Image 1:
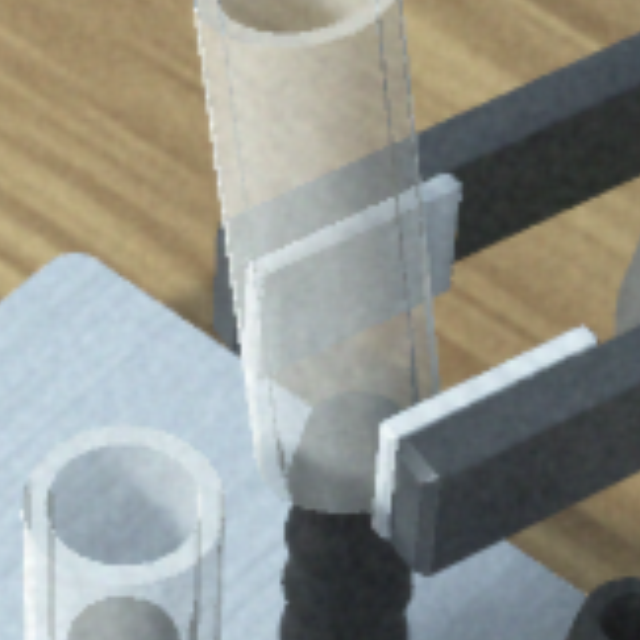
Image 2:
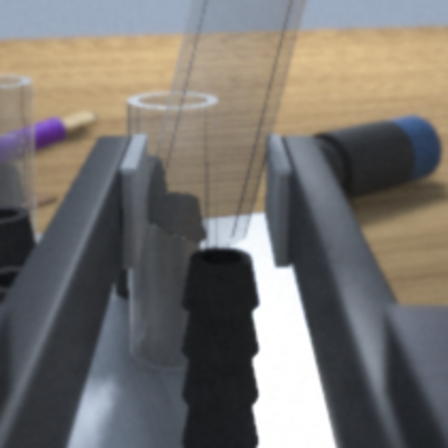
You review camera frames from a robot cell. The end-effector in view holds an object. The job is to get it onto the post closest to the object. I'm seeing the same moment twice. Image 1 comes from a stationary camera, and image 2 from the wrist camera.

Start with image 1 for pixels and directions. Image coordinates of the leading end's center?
(351, 453)
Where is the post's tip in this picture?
(358, 432)
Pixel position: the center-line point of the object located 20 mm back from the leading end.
(328, 260)
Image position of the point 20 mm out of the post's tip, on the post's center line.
(370, 273)
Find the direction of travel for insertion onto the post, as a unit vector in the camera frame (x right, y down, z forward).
[-0.03, 0.61, 0.79]
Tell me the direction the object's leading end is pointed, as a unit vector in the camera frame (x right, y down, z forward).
[0.10, 0.75, 0.66]
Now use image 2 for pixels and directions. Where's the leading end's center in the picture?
(194, 224)
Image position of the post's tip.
(221, 257)
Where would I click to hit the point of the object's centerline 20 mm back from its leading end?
(226, 93)
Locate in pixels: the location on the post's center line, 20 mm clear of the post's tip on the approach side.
(221, 120)
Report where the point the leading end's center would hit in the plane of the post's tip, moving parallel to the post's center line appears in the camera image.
(194, 248)
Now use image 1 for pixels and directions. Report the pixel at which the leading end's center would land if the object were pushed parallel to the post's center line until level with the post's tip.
(349, 481)
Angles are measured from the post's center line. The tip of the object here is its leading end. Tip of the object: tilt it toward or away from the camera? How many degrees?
Away, 10.5°
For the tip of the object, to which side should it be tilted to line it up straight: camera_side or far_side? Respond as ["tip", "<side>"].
["tip", "far_side"]
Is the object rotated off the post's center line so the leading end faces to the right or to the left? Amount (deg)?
right, 8.4 deg
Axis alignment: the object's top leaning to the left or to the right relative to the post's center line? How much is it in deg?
left, 8.4 deg
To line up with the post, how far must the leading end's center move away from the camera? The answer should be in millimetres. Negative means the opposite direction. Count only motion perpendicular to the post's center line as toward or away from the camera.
5.3
